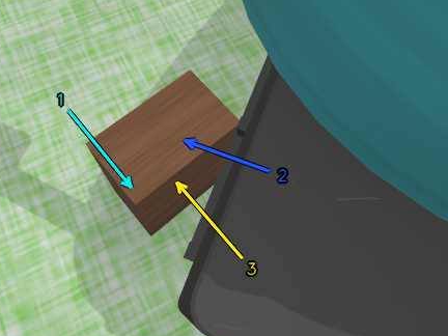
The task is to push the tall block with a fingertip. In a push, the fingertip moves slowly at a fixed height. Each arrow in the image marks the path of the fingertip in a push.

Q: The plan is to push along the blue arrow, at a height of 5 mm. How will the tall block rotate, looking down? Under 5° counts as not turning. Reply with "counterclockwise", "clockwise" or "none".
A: counterclockwise
